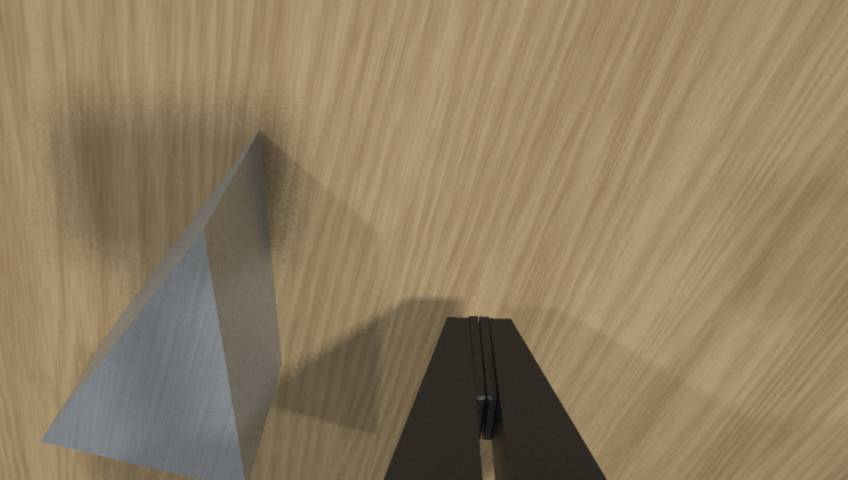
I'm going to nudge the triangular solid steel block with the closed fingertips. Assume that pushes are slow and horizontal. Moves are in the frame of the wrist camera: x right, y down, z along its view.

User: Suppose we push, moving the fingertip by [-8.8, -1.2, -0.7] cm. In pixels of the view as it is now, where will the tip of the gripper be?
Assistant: [79, 286]

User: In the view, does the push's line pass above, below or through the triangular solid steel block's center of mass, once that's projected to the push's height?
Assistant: Above it

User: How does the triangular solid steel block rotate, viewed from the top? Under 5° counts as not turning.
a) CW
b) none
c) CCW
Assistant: c
